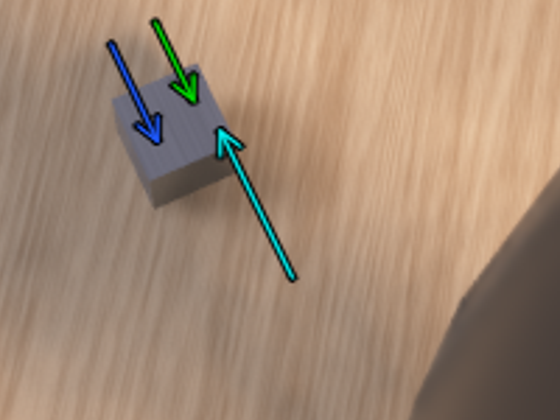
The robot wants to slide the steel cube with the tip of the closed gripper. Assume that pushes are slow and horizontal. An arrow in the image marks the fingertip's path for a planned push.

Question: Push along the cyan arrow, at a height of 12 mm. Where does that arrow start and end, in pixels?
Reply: From (292, 278) to (220, 131)

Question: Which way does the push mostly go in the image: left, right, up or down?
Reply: up

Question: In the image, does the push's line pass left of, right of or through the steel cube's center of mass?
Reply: Right of it

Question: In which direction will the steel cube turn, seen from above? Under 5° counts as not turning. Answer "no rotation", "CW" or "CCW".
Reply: CCW
